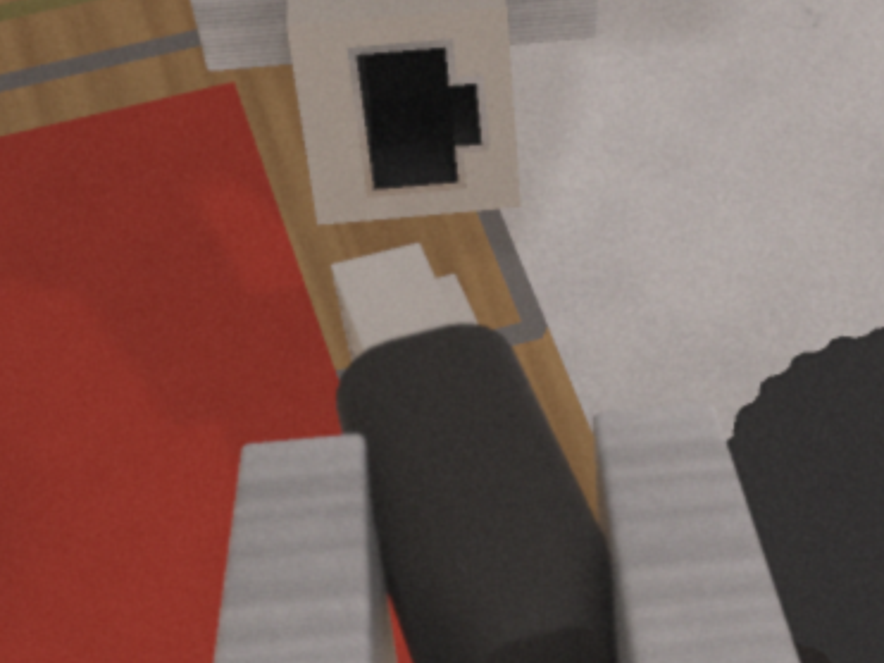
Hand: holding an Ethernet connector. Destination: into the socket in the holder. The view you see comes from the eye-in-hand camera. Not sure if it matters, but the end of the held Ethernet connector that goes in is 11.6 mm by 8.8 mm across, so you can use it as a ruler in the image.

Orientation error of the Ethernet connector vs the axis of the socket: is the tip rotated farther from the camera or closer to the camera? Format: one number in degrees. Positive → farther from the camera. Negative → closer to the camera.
1
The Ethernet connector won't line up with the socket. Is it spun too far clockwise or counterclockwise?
It's spun 3° too far counterclockwise.
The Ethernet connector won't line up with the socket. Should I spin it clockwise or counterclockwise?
Spin it 3° clockwise.
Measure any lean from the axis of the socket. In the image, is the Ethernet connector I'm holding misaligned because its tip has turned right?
No
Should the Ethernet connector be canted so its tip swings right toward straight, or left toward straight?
Right
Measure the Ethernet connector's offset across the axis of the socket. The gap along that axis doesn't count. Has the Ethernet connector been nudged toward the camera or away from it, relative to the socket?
Away from it
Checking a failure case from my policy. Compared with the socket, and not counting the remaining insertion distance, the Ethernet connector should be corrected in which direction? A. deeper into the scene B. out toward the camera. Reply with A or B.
B
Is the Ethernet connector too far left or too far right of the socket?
left
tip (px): (387, 318)
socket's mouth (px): (408, 120)
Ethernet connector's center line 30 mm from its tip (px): (491, 571)
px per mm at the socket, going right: 12.4
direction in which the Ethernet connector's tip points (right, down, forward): [-0.29, -0.66, 0.69]
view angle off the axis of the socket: 29°
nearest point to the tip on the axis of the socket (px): (419, 272)
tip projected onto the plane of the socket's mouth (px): (380, 163)
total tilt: 11°
